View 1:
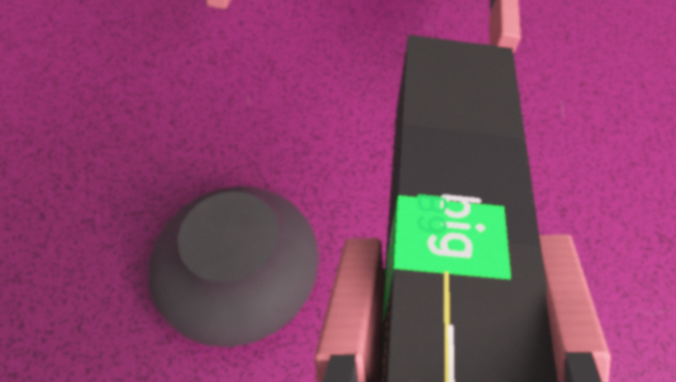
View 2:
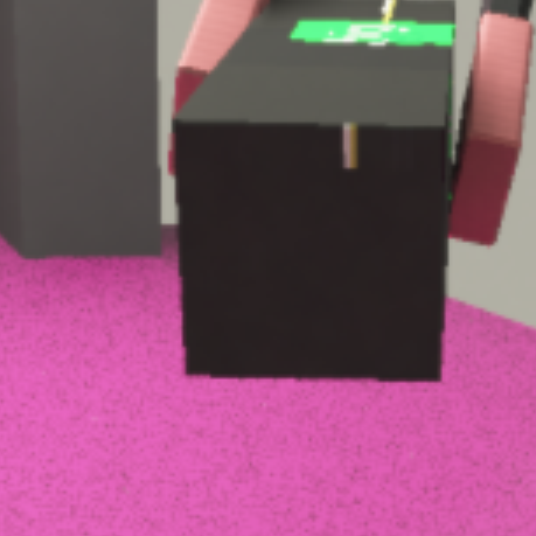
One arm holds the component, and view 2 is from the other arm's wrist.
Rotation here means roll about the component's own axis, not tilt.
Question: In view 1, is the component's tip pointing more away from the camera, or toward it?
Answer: away
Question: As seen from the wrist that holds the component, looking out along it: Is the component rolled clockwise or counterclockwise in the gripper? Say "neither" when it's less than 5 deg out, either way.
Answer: clockwise
